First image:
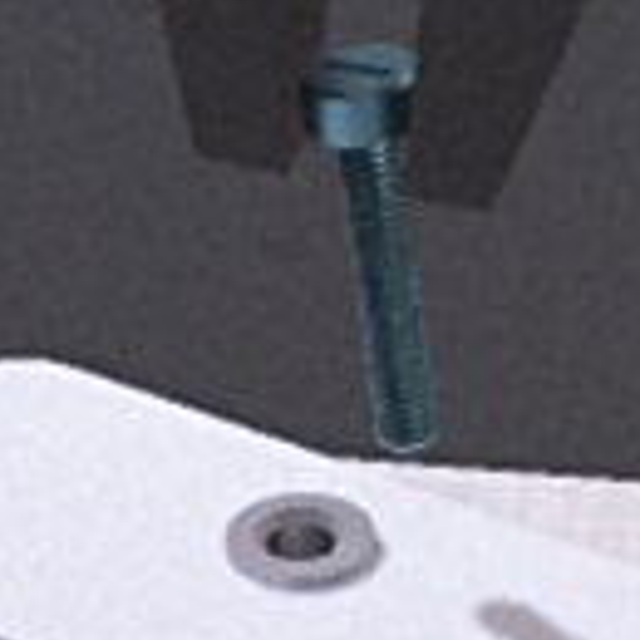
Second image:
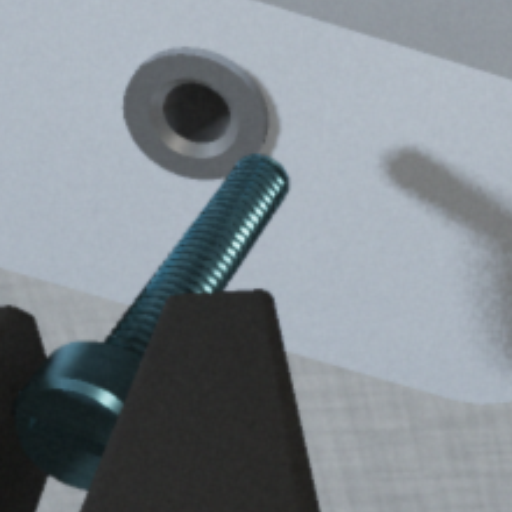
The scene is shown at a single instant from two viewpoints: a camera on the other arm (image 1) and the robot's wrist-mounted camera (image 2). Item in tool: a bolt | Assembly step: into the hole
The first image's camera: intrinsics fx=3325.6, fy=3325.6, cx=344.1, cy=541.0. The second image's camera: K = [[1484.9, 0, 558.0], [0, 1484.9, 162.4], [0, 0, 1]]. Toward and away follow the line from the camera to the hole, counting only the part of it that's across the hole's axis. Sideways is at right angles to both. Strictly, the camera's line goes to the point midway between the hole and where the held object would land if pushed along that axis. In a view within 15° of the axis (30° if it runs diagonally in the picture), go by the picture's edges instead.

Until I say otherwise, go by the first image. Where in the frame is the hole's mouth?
(300, 533)
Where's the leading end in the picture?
(407, 435)
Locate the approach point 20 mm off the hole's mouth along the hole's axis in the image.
(294, 328)
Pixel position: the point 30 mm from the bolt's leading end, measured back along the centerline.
(363, 103)
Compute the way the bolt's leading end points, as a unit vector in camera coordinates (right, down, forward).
[0.12, 0.84, 0.53]
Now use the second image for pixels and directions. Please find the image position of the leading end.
(263, 178)
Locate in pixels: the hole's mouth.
(193, 118)
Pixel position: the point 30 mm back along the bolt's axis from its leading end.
(97, 411)
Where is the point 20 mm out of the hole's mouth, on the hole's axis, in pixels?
(117, 241)
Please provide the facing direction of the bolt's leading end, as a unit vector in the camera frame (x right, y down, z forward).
[0.19, -0.50, 0.84]
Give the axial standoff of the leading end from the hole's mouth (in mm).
10.8 mm
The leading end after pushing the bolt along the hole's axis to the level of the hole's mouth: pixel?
(294, 115)
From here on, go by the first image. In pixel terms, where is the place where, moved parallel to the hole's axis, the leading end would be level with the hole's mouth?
(408, 545)
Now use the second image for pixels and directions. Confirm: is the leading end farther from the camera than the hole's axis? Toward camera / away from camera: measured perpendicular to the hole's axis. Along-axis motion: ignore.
No
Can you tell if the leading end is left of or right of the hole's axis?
Right
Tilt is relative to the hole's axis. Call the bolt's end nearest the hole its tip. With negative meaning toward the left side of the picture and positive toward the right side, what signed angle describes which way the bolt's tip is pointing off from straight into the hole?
+5°
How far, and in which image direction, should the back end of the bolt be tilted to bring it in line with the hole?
5° to the right
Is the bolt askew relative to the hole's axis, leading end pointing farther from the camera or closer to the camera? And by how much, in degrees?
Closer, 4 deg
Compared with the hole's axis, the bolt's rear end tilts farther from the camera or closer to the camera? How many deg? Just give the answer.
Farther, 4 deg
